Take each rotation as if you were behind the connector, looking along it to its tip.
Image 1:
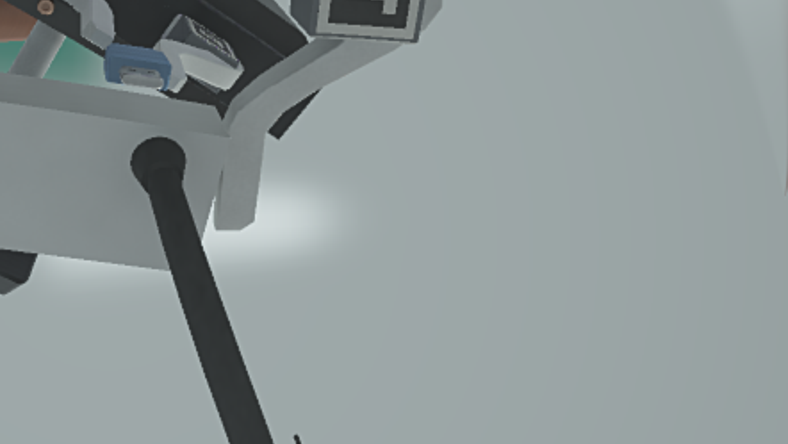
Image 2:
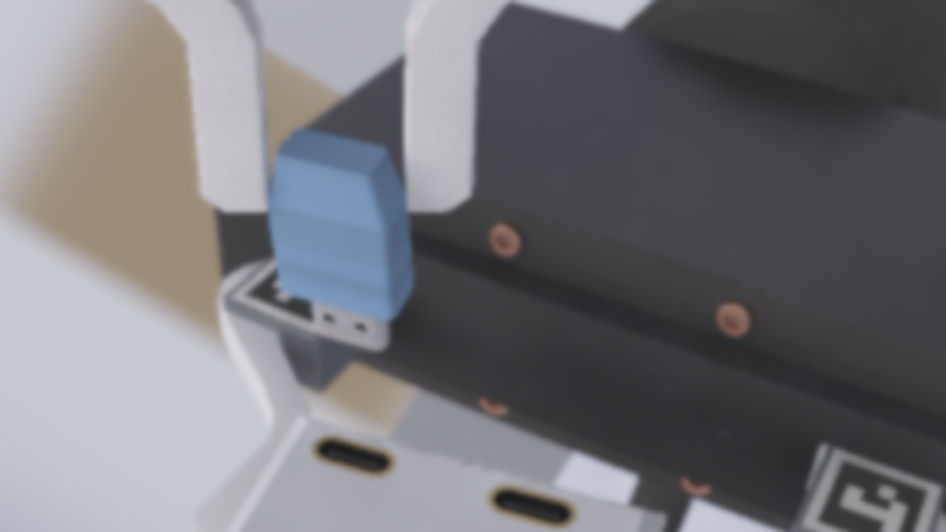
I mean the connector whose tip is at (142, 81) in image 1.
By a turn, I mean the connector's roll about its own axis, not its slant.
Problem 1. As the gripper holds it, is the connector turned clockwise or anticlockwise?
Clockwise
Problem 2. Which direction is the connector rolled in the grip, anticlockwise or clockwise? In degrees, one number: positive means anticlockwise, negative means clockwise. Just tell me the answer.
-24
